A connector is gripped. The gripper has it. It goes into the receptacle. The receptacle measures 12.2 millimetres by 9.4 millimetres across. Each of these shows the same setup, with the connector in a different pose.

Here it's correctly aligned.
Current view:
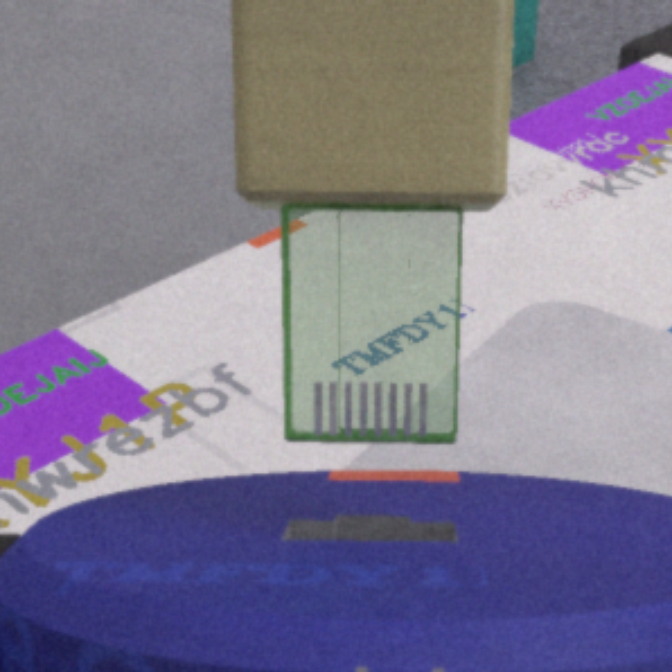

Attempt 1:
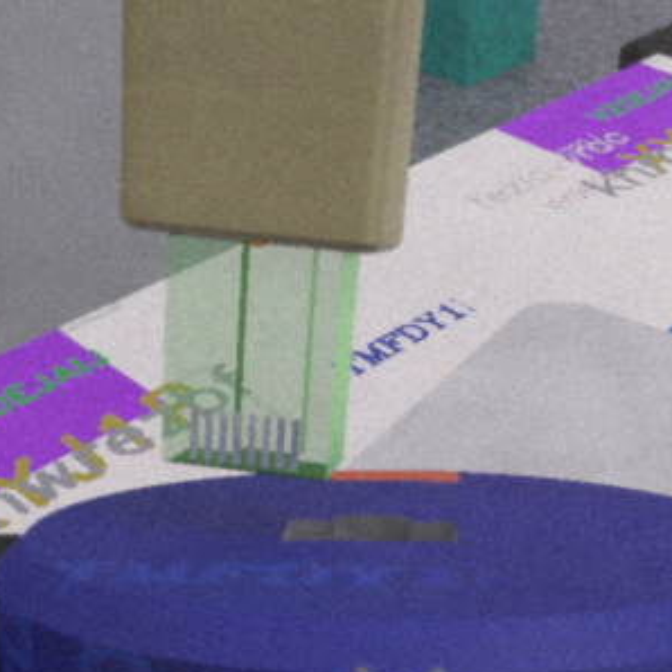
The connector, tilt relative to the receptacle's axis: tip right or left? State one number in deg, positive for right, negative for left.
-5

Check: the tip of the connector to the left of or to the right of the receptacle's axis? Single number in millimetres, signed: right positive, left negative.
-8.3
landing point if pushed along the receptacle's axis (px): (255, 527)
